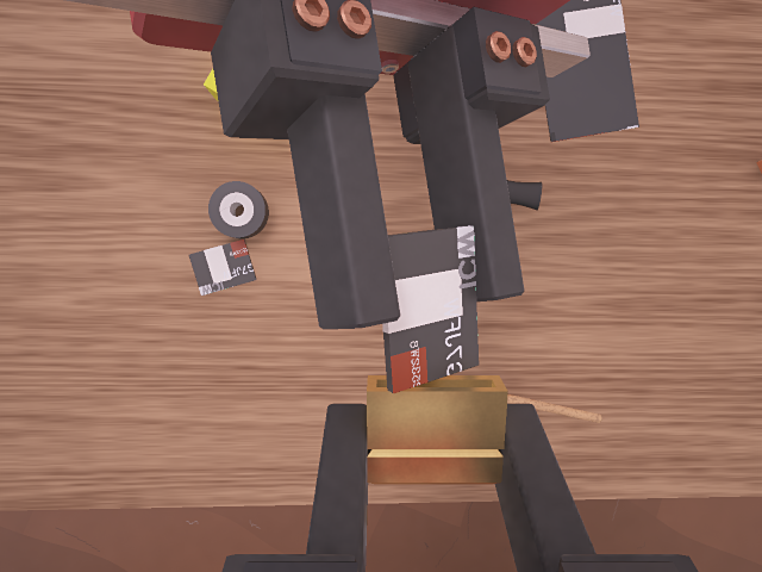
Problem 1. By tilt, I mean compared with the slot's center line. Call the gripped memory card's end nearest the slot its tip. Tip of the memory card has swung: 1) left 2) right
2
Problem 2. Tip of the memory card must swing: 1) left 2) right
1
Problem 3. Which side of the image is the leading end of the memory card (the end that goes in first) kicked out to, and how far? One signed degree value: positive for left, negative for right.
-5°
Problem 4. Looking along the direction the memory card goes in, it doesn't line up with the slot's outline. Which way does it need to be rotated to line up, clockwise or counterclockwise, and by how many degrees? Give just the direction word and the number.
clockwise 33
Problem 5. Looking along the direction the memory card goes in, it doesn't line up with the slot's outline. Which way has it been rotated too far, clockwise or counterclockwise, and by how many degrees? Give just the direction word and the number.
counterclockwise 33
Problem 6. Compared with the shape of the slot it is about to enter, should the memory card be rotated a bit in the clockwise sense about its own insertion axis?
Yes
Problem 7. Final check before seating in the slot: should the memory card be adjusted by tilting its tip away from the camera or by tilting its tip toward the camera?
It should be adjusted by tilting its tip 4° away from the camera.
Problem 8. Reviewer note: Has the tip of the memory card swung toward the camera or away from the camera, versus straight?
The tip has swung 4° toward the camera.
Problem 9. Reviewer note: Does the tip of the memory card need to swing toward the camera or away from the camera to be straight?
The tip needs to swing 4° away from the camera.
